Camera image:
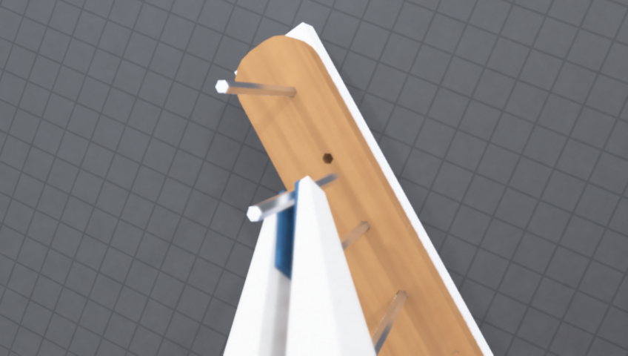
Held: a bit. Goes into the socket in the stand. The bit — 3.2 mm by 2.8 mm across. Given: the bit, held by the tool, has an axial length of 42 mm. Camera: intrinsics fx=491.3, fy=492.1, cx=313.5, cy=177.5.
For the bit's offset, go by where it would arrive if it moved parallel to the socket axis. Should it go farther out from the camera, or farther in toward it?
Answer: Farther out from the camera, 4 mm.
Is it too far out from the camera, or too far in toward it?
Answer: Too far in toward the camera, 4 mm.
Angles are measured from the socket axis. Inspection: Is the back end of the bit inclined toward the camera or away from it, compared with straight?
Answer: The back end is inclined 3° away from the camera.
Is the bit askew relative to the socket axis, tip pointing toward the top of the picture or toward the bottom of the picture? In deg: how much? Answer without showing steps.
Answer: Up, 1 degree
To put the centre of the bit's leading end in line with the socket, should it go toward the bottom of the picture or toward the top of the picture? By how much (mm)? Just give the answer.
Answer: Up, 6 mm
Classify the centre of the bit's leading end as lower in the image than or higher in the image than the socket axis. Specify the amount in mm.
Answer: Lower, 6 mm
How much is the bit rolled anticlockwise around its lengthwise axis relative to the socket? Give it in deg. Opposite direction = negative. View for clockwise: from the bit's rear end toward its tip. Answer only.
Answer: 7
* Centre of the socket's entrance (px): (327, 158)
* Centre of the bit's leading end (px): (334, 177)
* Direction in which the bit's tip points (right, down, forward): [0.40, -0.16, 0.90]
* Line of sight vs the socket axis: 20 degrees
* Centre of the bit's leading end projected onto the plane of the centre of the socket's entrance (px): (347, 172)
